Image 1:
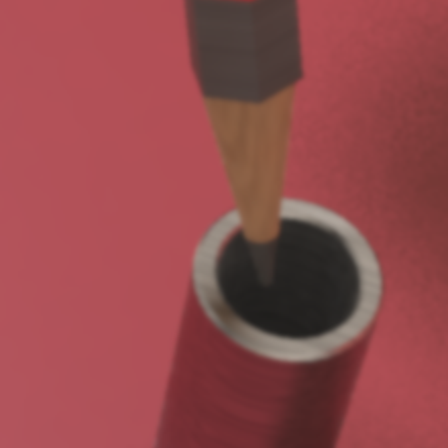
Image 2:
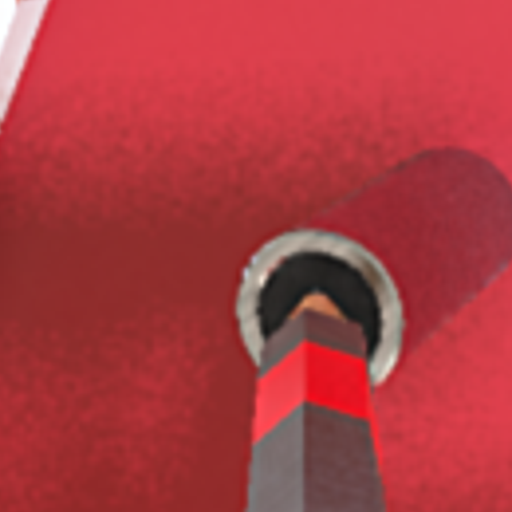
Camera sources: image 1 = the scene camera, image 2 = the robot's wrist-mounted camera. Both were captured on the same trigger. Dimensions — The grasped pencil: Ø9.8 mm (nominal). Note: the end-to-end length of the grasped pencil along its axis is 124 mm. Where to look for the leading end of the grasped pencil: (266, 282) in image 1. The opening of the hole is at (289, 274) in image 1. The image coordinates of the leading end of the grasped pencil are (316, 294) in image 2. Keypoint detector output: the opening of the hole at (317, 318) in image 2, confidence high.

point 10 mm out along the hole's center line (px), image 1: (306, 211)
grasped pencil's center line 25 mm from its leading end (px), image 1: (244, 47)
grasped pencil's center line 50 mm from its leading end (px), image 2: (318, 475)
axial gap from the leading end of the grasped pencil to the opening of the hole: 0 mm
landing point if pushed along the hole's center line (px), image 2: (317, 293)
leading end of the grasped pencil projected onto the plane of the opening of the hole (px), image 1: (265, 284)

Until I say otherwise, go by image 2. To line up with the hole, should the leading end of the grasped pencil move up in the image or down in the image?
down

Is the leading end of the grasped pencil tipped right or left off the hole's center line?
left

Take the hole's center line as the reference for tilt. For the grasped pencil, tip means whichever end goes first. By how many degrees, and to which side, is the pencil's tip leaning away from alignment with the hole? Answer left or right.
21 degrees, left
